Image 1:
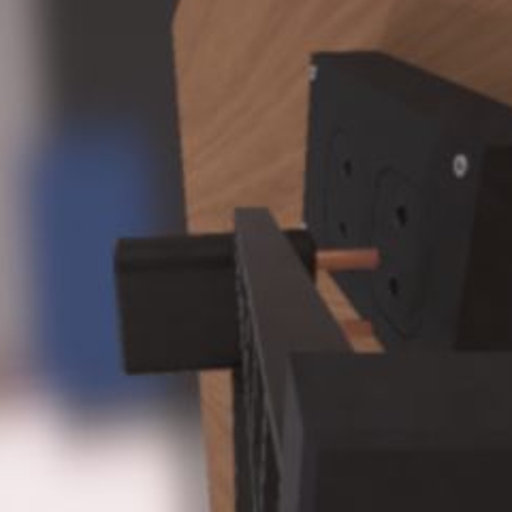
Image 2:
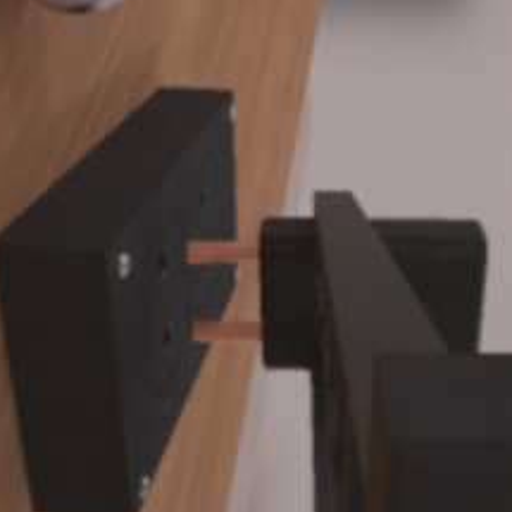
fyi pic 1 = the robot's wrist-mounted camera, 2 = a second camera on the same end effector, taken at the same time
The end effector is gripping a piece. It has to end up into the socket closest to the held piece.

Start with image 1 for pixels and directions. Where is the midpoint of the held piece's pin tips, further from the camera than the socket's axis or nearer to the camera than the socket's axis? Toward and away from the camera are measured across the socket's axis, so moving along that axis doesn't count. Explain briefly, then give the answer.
Image 1: tip at x=374, y=293, socket at x=396, y=252
Image 2: tip at x=189, y=292, socket at x=166, y=302
Let g be the gap along the axis, d the offset away from image 1's camera, and s the offset downward in image 1
s ≈ 9.2 mm
In image 1 it looks 5.9 mm out along the axis: 0.91 g + 0.41 d - 0.01 s = 5.9
In image 2 it looks -2.5 mm across the axis (down is positive): -0.88 d - 0.48 s = -2.5
Solving: g = 7.6 mm, d = -2.2 mm
=> nearer
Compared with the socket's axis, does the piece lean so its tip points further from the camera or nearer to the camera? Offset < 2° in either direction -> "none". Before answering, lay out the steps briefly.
If it were straight, the piece would be seen about 68° from end-on
It's seen about 73° from end-on
Its rear end leans 73 - 68 = 5° further from the camera, so its tip points nearer to the camera
=> nearer
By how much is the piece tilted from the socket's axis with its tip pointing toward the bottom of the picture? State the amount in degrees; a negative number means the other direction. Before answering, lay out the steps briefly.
Tip at x=374, y=293
50 mm back along its center line: x=161, y=305
If it were straight, that would be at x=162, y=312
The difference has a component of 6.8 px toward the top of the picture
At about 4.44 px/mm, that's 6.8 / 4.44 = 1.5 mm
Its rear end leans asin(1.5 / 50) = 2° that way, so its tip points toward the bottom of the picture
=> 2
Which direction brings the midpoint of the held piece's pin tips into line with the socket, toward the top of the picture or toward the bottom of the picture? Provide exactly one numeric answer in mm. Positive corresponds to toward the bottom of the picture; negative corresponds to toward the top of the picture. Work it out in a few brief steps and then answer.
Tip at x=374, y=293, socket at x=396, y=252
Gap along the axis ≈ 7.5 mm
Pushed straight in, it lands at x=404, y=290
Its miss has a component of 39.0 px toward the bottom of the picture
Scale that way ≈ 4.22 px/mm
Offset = 39.0 / 4.22 = 9.2 mm
=> -9.2
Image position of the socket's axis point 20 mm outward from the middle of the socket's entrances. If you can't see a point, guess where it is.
x=316, y=258
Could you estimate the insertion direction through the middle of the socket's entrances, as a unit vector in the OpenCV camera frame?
[0.99, -0.07, 0.16]
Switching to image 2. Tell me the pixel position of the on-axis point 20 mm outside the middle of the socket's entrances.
x=253, y=310
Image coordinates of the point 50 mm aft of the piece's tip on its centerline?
x=429, y=297
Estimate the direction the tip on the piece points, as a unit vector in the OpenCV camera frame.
[-1.00, -0.01, 0.08]
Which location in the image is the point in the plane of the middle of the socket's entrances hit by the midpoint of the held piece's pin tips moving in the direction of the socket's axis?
x=155, y=289
